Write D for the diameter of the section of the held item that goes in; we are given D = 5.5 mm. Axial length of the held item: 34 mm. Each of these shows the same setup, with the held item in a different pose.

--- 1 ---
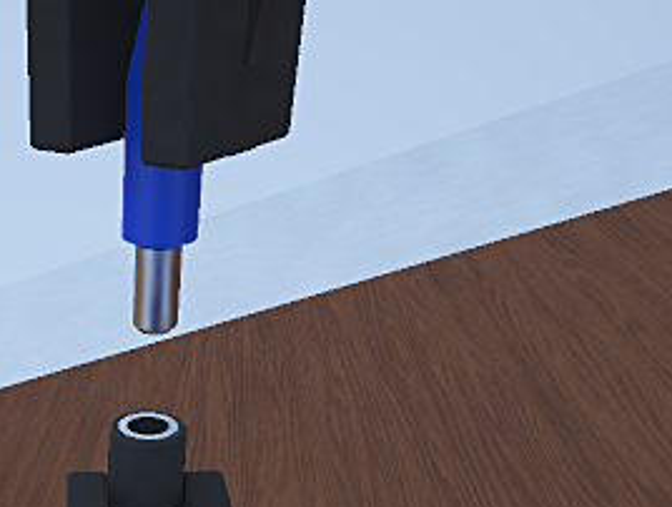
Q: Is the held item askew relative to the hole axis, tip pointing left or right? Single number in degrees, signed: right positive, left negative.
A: 0
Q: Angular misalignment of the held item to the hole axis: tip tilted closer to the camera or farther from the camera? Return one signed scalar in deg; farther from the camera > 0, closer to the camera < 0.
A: 0
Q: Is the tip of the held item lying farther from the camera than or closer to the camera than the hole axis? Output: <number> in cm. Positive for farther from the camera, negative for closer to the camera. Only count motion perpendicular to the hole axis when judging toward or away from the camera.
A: -0.15
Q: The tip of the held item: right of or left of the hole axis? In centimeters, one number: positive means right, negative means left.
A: 0.02
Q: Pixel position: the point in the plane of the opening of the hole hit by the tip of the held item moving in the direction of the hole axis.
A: (149, 431)
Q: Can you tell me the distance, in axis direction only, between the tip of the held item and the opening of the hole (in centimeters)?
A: 1.37 cm

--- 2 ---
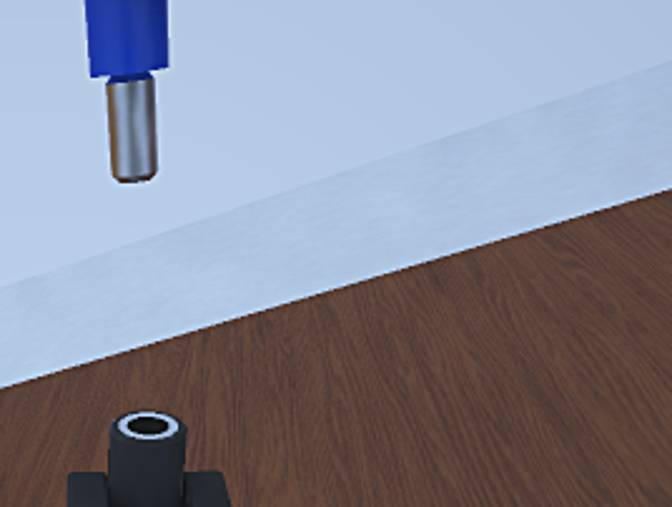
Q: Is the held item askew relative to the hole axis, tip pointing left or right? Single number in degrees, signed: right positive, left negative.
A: 6
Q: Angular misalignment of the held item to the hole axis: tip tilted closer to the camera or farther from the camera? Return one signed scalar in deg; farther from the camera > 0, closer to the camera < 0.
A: -4
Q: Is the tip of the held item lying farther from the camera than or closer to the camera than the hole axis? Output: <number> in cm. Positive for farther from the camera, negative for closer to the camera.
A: 0.23
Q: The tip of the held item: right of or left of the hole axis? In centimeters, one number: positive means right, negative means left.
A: -0.29
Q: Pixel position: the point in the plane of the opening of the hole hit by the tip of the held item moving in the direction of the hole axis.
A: (127, 417)
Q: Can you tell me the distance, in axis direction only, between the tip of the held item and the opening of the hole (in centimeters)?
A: 2.99 cm

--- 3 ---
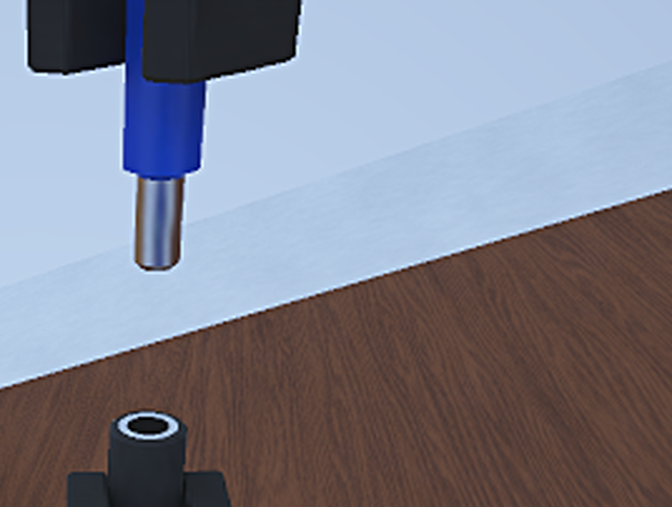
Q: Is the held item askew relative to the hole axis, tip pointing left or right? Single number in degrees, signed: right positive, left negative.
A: 0
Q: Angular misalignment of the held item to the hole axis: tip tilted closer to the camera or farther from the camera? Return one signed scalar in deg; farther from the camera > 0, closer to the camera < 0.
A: 0
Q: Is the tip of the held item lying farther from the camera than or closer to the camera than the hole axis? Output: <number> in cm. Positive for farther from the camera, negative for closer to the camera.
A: 0.00
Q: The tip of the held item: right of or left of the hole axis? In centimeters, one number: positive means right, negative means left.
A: 0.00
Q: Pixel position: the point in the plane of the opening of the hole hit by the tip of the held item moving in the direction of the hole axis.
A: (148, 426)
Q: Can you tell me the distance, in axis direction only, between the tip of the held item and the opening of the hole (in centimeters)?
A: 2.08 cm

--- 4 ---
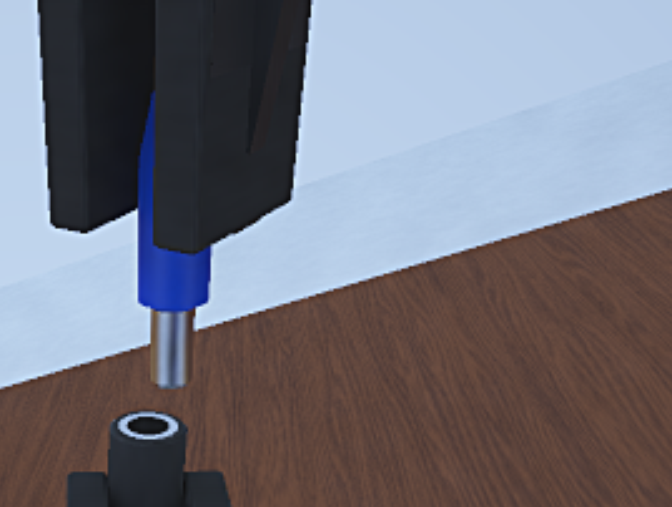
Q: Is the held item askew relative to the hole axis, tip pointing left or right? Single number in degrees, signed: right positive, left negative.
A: 2
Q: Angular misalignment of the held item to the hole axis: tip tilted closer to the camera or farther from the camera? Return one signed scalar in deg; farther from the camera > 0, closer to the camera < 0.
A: -1
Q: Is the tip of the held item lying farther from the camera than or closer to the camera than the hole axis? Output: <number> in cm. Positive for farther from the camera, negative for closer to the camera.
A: 0.14
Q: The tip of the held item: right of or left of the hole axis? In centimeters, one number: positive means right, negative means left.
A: 0.26
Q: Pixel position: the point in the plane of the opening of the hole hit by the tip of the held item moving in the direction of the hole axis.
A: (168, 422)
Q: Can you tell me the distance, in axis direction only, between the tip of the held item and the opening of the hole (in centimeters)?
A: 0.54 cm

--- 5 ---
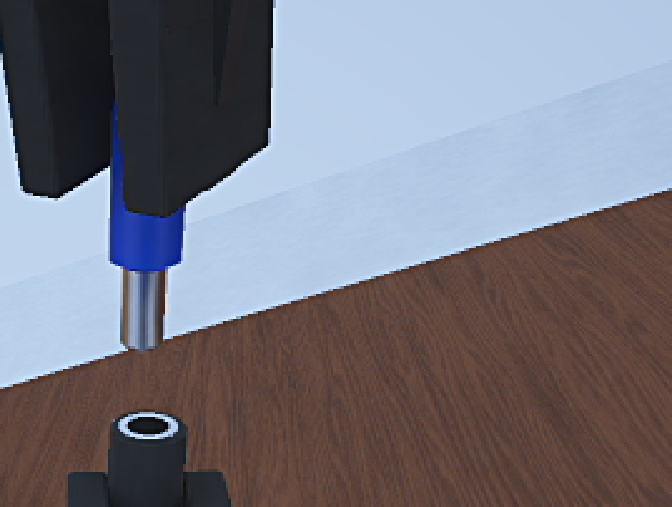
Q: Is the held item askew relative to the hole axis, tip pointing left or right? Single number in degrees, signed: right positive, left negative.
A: 0
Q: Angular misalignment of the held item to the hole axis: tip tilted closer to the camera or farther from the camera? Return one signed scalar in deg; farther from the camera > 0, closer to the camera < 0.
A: 0
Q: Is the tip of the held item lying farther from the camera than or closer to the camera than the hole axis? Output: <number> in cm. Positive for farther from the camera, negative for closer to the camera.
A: 0.12
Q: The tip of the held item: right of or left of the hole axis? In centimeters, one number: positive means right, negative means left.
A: -0.14
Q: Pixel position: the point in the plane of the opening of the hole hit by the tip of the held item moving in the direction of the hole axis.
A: (138, 421)
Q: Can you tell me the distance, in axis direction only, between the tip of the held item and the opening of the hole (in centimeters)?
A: 1.04 cm
